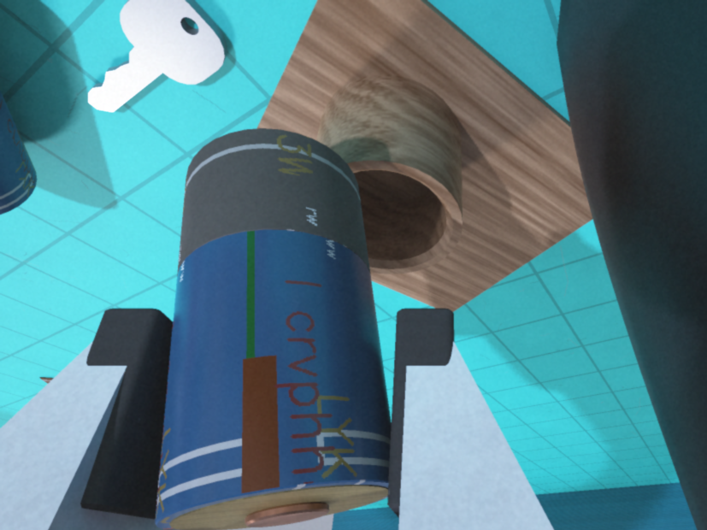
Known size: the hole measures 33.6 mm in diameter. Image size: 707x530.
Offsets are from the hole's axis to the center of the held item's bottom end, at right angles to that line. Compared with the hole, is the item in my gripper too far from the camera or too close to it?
It's too close to the camera.
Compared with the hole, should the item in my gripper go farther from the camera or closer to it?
It should go farther from the camera.
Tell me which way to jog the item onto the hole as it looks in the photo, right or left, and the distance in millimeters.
Right, 24.3 millimeters
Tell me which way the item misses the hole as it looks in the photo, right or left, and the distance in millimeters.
Left, 24.3 millimeters
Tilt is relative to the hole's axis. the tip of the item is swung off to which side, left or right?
left
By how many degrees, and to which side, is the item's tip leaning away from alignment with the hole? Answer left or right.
11.8 degrees, left
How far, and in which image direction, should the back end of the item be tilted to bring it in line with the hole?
11.8° to the left
